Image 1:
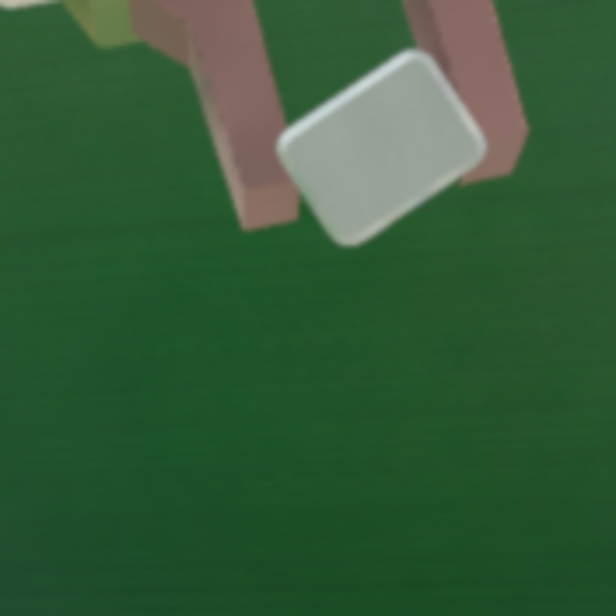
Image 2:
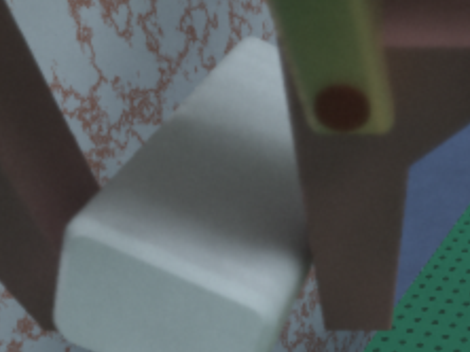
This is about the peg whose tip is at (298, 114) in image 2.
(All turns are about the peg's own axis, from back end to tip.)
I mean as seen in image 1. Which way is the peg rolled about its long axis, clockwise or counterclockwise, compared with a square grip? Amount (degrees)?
Counterclockwise, 22°
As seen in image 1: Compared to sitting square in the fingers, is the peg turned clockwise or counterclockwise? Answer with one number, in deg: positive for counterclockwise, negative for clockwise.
22
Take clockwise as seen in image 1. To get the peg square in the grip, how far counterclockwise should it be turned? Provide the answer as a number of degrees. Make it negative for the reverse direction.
-22
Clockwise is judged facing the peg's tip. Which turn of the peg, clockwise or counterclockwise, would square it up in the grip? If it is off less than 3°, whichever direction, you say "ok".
Clockwise
